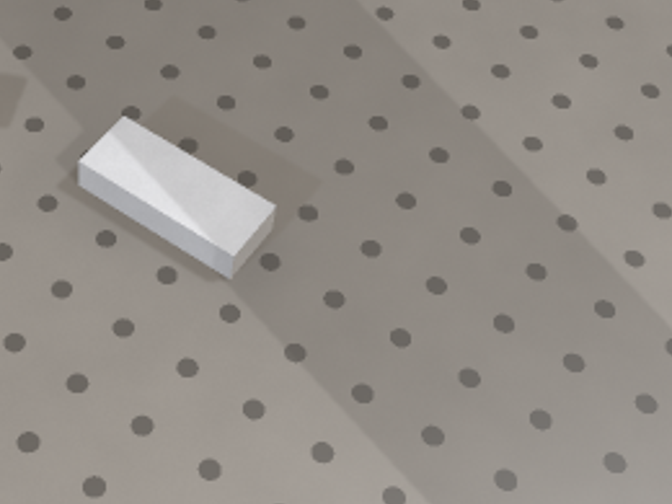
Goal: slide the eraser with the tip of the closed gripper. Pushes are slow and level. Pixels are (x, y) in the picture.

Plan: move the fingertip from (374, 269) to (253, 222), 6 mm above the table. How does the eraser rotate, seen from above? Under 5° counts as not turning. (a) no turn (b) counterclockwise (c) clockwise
a
